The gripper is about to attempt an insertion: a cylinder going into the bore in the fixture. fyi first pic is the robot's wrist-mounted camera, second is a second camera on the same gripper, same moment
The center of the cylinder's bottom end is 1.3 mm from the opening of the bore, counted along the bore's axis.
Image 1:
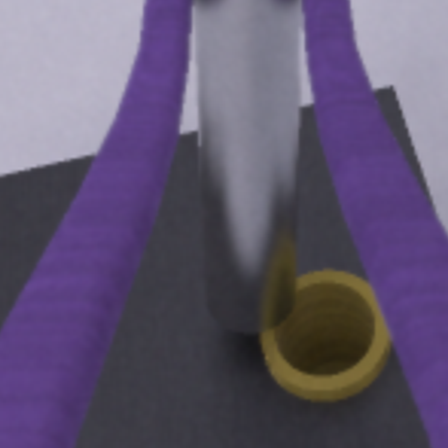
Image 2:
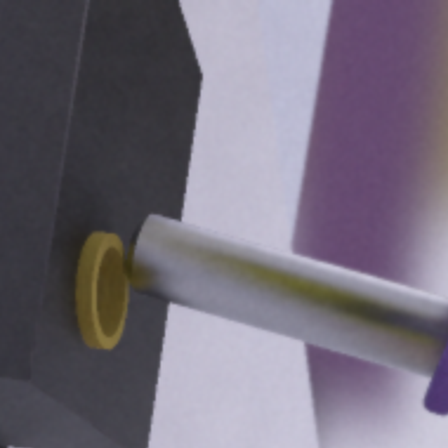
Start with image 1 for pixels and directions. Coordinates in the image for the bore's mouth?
x=324, y=327
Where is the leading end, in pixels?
x=250, y=301
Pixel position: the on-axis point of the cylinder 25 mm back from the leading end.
x=249, y=169
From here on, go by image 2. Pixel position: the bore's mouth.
x=111, y=292
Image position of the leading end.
x=137, y=251
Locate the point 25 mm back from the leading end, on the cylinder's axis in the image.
x=279, y=292
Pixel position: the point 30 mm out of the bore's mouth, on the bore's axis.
x=295, y=309
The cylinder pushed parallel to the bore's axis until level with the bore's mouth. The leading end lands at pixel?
x=129, y=250
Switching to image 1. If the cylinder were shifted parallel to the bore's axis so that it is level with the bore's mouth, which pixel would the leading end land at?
x=252, y=306
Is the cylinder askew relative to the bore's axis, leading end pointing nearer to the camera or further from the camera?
nearer
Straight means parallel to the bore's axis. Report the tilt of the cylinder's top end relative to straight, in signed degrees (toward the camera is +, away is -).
-4°
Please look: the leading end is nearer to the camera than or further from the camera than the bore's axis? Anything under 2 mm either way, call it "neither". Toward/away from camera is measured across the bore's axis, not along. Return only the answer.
further
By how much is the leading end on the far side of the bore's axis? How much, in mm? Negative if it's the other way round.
6.2
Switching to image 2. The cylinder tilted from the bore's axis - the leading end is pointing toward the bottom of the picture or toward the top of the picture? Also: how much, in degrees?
10° up
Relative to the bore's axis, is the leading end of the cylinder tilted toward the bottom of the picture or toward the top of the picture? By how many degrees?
10° up
